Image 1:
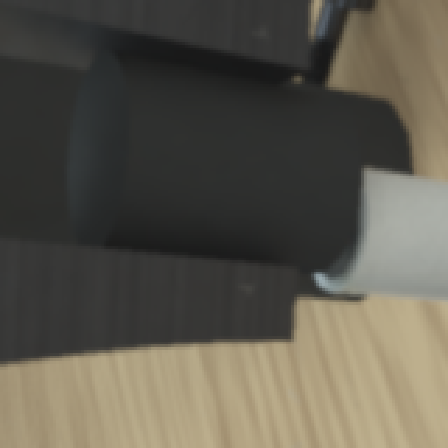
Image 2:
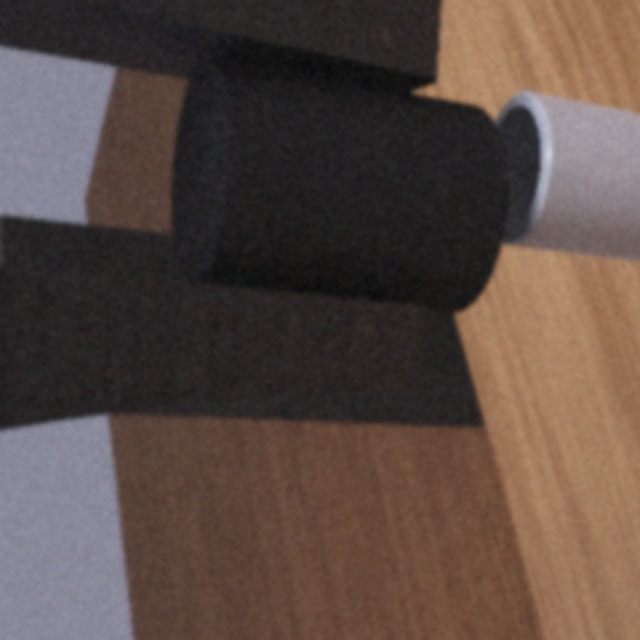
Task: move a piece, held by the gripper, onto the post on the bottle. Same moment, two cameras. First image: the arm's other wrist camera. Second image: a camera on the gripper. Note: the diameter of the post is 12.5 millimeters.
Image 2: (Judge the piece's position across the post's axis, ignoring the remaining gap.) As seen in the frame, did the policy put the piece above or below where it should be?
Below

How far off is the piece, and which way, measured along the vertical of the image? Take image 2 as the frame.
3.9 mm toward the bottom

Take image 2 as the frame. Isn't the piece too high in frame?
No

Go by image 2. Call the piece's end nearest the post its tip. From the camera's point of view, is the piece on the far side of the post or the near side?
The far side

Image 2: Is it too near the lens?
No
